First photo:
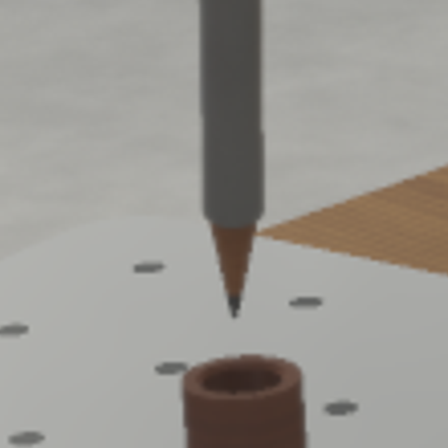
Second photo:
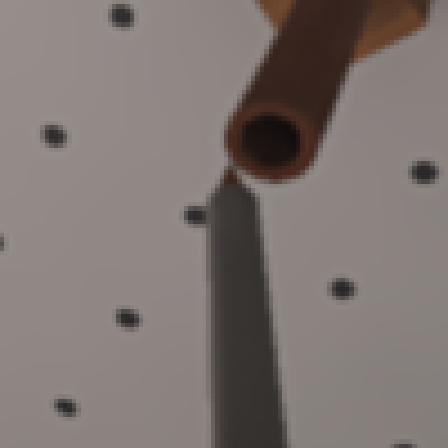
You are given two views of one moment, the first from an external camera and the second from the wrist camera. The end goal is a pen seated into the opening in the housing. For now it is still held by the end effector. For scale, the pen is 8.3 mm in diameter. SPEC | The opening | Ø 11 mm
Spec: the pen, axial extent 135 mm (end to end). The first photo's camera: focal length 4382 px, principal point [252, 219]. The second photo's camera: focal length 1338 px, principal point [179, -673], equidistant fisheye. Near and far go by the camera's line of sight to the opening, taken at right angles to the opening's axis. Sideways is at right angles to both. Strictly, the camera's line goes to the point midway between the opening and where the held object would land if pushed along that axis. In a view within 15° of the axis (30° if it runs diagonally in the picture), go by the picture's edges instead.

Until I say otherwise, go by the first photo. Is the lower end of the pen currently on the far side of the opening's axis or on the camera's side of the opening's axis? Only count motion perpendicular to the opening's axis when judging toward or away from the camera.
far side

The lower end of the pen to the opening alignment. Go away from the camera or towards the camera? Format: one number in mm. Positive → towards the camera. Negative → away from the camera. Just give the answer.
6

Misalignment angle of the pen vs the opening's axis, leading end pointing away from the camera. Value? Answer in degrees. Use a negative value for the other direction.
16

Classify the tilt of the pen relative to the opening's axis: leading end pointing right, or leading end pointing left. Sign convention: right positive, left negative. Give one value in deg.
-3

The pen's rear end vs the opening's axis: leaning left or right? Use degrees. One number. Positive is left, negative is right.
-3
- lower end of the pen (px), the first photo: [234, 316]
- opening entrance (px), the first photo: [241, 377]
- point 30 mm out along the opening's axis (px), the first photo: [226, 166]
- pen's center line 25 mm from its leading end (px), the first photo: [232, 164]
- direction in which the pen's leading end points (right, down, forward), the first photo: [0.01, 0.82, 0.57]
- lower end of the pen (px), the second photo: [229, 165]
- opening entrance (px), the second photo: [270, 143]
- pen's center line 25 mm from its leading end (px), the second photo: [233, 224]
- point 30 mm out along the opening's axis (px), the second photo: [230, 227]
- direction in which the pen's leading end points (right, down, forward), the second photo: [0.01, 0.24, 0.97]
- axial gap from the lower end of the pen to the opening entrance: 7 mm
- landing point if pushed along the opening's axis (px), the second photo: [238, 148]
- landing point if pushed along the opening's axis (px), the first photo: [237, 361]
